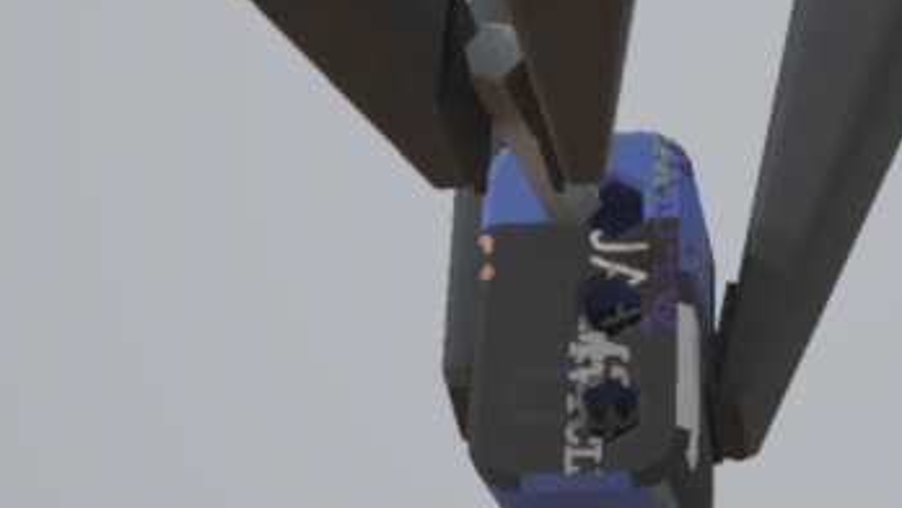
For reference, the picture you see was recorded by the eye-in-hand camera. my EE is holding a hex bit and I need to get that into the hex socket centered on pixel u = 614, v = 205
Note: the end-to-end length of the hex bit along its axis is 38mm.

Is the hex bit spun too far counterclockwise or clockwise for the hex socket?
Counterclockwise
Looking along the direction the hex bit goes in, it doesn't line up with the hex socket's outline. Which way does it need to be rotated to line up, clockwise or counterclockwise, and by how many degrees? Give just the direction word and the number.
clockwise 17
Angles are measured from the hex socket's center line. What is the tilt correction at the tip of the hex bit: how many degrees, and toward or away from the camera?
3° toward the camera
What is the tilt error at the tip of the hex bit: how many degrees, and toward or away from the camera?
3° away from the camera
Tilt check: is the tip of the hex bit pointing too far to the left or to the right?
right
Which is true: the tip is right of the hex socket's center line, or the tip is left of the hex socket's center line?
left
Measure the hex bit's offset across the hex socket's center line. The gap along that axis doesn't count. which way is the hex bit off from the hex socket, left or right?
left
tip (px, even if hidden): (572, 202)
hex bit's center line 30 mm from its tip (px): (512, 86)
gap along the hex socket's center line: 5.0 mm
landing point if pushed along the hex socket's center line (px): (579, 221)
